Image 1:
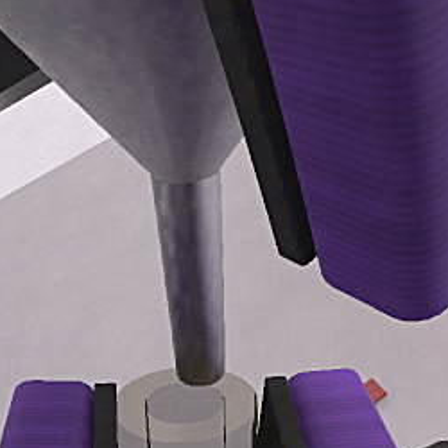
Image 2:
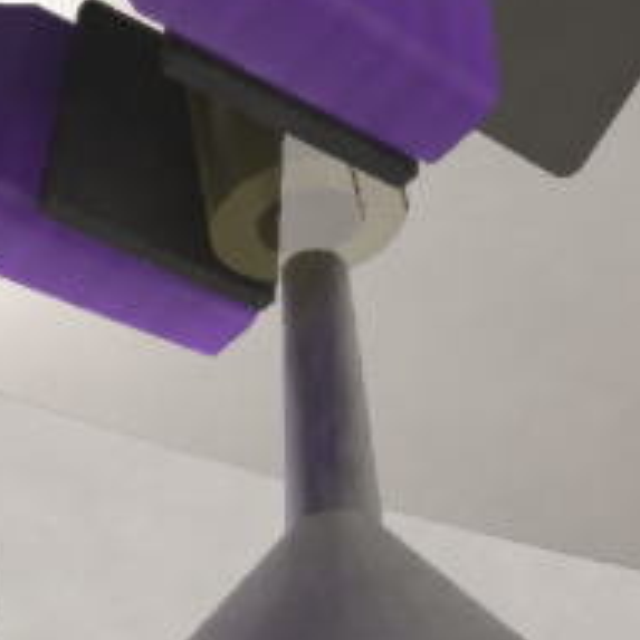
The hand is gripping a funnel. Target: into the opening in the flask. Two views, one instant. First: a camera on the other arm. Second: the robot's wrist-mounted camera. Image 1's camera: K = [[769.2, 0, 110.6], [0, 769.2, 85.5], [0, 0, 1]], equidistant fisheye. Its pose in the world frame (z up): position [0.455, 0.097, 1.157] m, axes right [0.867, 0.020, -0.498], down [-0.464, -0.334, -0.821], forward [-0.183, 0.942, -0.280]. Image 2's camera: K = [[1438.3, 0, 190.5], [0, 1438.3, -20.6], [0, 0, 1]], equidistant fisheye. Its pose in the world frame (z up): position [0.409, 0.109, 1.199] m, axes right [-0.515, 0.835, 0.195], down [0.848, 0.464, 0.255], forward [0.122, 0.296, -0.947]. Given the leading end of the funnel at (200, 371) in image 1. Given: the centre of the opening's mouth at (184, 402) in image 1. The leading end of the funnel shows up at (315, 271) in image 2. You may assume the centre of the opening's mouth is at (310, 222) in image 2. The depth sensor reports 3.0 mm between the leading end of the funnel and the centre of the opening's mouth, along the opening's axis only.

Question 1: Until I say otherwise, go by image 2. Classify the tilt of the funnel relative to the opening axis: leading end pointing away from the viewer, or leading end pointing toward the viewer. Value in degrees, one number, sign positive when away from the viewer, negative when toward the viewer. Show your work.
If it were straight, the funnel would be seen about 55° from end-on
It's seen about 47° from end-on
Its rear end leans 55 - 47 = 8° toward the viewer, so its leading end points away from the viewer
Final answer: +8
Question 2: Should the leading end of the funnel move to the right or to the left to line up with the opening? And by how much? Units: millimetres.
Right, 0.4 mm
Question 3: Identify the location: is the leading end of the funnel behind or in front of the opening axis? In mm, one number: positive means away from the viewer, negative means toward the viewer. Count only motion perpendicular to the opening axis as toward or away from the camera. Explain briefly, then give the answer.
Image 2: leading end at (315, 271), opening at (310, 222)
Image 1: leading end at (200, 371), opening at (184, 402)
Let g be the gap along the axis, d the offset away from image 2's camera, and s the offset to the right in image 2
s ≈ -0.4 mm
In image 2 it looks 3.7 mm out along the axis: 0.8 g + 0.6 d = 3.7
In image 1 it looks 1.8 mm across the axis (right is positive): 0.69 d - 0.72 s = 1.8
Solving: g = 3.0 mm, d = 2.2 mm
Final answer: +2.2
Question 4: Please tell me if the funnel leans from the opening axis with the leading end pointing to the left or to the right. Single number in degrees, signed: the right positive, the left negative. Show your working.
Leading end at (315, 271)
20 mm back along its center line: (331, 494)
If it were straight, that would be at (366, 509)
The difference has a component of 29.8 px to the left
At about 15.28 px/mm, that's 29.8 / 15.28 = 2.0 mm
Its rear end leans asin(2.0 / 20) = 6° that way, so its leading end points to the right
Final answer: +6
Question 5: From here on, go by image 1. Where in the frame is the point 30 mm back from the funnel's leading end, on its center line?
(178, 97)
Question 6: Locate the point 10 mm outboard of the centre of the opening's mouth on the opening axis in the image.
(180, 317)
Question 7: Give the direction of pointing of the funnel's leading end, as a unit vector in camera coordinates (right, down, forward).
[0.11, 0.95, 0.31]
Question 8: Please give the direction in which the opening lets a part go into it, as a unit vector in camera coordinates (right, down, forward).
[0.08, 0.99, 0.14]
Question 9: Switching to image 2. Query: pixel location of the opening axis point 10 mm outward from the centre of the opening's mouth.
(334, 333)
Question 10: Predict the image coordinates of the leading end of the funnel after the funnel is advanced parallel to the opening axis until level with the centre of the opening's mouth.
(308, 240)
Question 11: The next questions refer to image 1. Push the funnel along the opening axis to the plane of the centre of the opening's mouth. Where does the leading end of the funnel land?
(201, 394)
